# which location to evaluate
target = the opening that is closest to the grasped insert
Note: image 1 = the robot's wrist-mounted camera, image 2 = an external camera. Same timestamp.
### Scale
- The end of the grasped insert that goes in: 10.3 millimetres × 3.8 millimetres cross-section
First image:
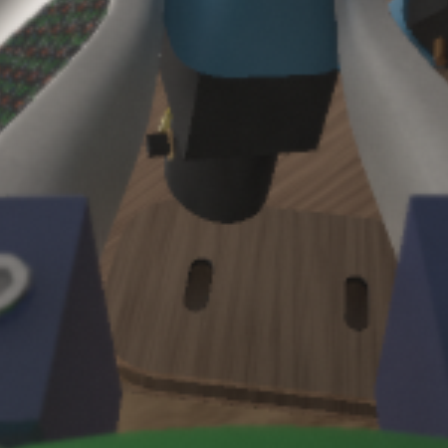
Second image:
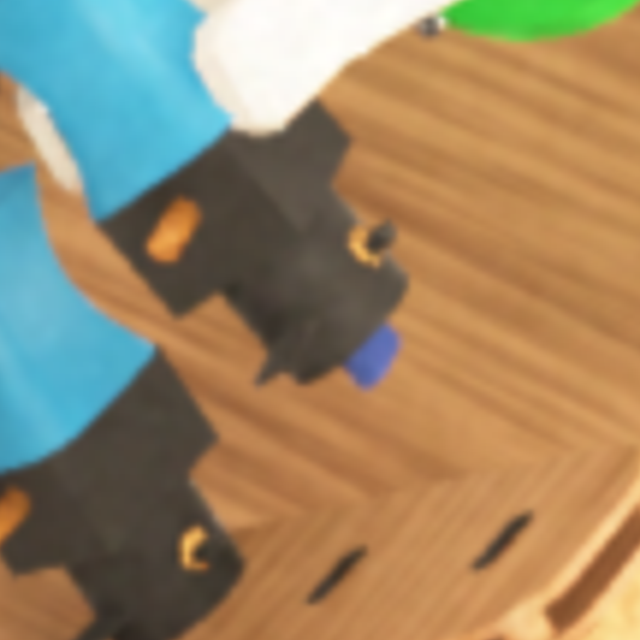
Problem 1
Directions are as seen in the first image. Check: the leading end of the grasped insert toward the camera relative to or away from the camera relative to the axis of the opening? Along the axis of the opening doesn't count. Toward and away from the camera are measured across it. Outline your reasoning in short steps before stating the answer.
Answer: The first image: tip at (211, 198), opening at (198, 283)
The second image: tip at (382, 364), opening at (502, 540)
Let g be the gap along the axis, d the offset away from the first image's camera, and s the offset to the right in the first image
s ≈ 1.8 mm
In the first image it looks 12.7 mm out along the axis: 0.58 g + 0.81 d - 0.01 s = 12.7
In the second image it looks 22.8 mm out along the axis: 0.94 g - 0.25 d + 0.22 s = 22.8
Solving: g = 23.5 mm, d = -1.1 mm
So: toward
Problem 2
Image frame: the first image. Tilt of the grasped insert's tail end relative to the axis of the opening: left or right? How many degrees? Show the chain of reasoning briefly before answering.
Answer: Tip at (211, 198)
30 mm back along its center line: (243, 44)
If it were straight, that would be at (216, 49)
The difference has a component of 26.4 px right
At about 7.14 px/mm, that's 26.4 / 7.14 = 3.7 mm
Its tail end leans asin(3.7 / 30) = 7° that way, so its tip points left
So: right, 7°
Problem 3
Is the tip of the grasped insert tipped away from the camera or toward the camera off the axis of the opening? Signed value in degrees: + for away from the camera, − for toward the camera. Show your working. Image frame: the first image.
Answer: Tip at (211, 198)
30 mm back along its center line: (243, 44)
If it were straight, that would be at (216, 49)
The difference has a component of 6.6 px away from the camera
At about 4.39 px/mm, that's 6.6 / 4.39 = 1.5 mm
Its tail end leans asin(1.5 / 30) = 3° that way, so its tip points toward the camera
So: -3
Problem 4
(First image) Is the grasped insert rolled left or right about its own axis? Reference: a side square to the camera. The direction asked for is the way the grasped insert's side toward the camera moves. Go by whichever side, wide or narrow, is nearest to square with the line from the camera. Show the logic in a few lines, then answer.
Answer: Across its tip, its midline runs from (200, 199) to (222, 197)
Square to the camera, that would run from (200, 196) to (222, 200)
So it's rolled about 22° right
So: right
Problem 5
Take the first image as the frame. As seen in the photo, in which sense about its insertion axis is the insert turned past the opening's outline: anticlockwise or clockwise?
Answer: anticlockwise
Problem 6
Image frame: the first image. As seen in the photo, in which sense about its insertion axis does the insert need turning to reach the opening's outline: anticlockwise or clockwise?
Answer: clockwise
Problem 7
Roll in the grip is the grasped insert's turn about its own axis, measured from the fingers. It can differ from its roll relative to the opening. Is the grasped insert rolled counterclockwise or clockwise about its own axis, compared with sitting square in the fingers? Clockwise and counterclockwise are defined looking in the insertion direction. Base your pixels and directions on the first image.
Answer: counterclockwise
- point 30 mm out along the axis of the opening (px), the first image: (201, 162)
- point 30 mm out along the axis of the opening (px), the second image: (357, 318)
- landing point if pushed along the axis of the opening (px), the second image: (495, 537)
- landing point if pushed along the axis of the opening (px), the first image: (208, 290)
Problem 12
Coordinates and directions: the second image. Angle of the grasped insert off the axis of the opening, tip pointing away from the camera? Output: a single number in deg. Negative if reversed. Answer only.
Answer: -3
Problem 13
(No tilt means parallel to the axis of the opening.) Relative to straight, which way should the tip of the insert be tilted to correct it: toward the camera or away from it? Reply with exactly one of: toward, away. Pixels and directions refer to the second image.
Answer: away
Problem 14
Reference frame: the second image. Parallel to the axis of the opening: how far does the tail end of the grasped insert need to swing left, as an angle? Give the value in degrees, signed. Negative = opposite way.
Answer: -7
